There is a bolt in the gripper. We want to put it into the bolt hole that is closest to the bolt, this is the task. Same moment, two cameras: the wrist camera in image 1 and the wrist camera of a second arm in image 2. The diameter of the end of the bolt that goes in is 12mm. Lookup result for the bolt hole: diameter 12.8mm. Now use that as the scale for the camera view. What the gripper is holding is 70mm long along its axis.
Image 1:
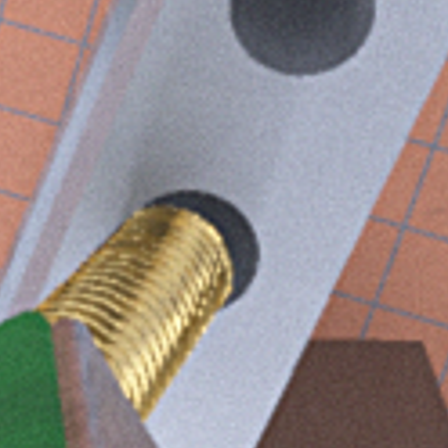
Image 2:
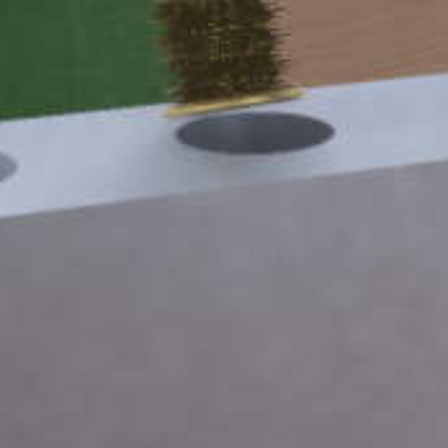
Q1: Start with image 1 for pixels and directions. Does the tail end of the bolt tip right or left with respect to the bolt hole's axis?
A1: left
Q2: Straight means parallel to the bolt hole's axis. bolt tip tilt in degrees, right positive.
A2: 15
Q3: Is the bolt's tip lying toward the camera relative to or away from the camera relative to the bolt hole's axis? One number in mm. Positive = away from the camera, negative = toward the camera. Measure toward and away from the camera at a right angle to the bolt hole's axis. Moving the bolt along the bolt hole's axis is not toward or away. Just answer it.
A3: 0.5
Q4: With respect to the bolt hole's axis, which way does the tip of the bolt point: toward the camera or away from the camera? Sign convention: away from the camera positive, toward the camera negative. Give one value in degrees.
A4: 3
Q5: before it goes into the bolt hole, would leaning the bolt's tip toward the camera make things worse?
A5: no
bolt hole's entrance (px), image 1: (190, 253)
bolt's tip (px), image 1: (170, 264)
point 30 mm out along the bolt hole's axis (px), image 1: (189, 424)
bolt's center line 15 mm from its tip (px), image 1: (120, 325)
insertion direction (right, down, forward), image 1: [0.15, -0.23, 0.96]
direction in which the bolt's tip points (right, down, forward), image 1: [0.40, -0.16, 0.90]
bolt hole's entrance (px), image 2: (255, 132)
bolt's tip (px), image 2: (234, 109)
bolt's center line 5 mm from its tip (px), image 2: (222, 43)
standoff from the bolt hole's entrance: 1.6 mm
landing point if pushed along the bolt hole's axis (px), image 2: (236, 129)
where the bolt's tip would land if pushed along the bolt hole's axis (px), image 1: (171, 257)
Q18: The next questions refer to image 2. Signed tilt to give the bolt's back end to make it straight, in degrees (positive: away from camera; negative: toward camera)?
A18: -14°
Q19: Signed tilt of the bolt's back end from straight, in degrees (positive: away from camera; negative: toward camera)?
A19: +14°
